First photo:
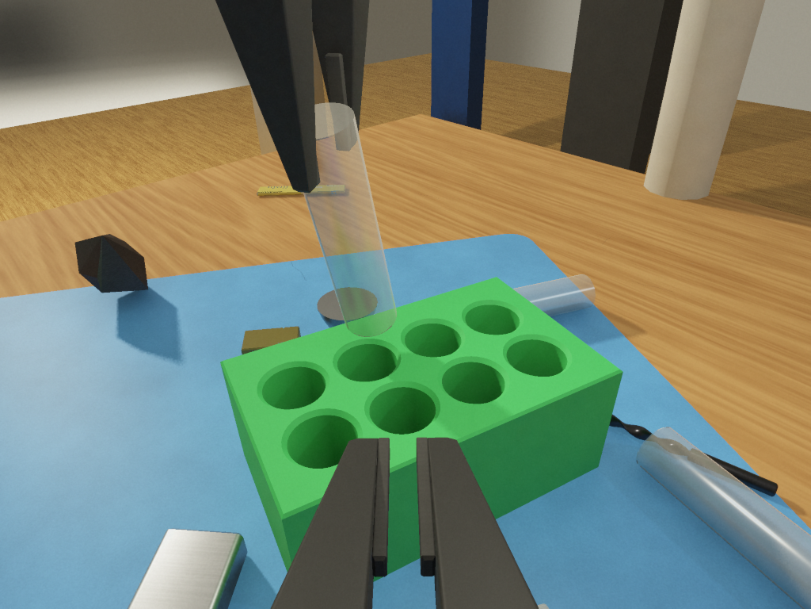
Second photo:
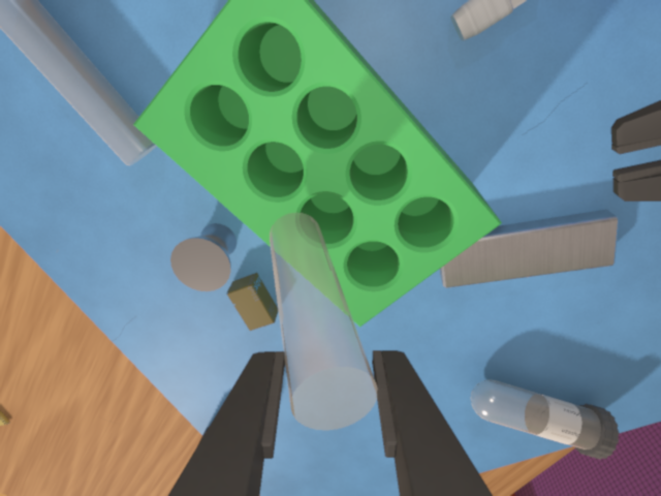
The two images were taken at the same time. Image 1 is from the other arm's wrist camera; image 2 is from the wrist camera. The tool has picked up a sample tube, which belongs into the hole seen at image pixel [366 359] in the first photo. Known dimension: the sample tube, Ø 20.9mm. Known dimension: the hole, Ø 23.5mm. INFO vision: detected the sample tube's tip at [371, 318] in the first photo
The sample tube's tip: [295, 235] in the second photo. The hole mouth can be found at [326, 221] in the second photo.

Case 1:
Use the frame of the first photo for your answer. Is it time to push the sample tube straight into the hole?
Not yet. Tilt the sample tube's rear end 8° right and 12° farther from the camera, pivoting on its leading end. Shift the sample tube 0.28 cm left and 1.17 cm closer to the camera. Then push it straight in.
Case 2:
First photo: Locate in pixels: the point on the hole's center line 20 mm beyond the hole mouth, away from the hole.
[364, 316]
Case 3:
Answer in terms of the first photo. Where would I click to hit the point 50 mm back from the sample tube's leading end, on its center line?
[344, 218]
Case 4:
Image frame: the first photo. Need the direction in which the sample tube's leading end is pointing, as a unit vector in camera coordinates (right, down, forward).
[0.13, 0.68, 0.72]
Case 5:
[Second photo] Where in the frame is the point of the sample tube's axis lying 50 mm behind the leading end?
[313, 309]
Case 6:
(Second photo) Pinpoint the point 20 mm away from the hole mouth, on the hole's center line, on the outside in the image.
[322, 241]
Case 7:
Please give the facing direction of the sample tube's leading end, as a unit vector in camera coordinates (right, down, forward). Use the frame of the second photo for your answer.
[-0.18, -0.48, 0.86]
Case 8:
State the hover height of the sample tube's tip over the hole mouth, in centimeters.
1.11 cm
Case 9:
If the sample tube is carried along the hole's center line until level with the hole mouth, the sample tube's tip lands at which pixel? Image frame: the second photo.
[298, 224]
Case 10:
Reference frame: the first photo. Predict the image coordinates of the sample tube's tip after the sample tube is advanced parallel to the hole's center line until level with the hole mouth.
[372, 340]
